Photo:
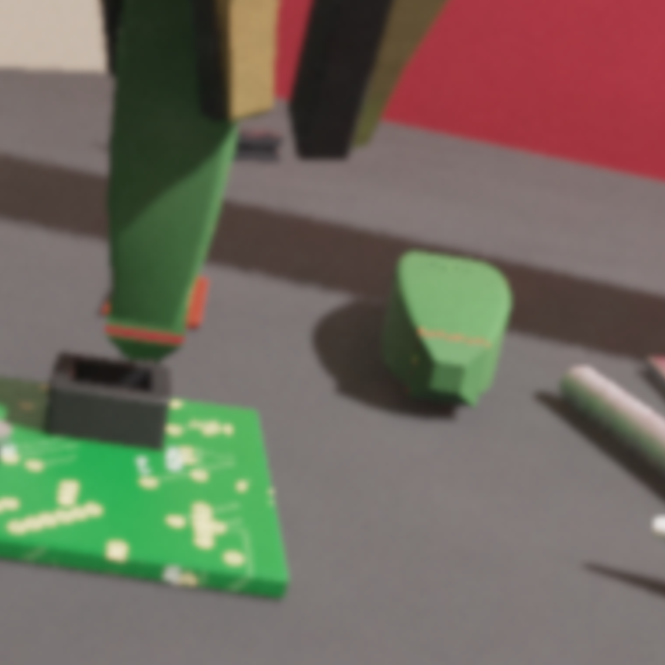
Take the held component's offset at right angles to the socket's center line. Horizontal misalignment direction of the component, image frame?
right

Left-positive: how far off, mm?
-4.0 mm
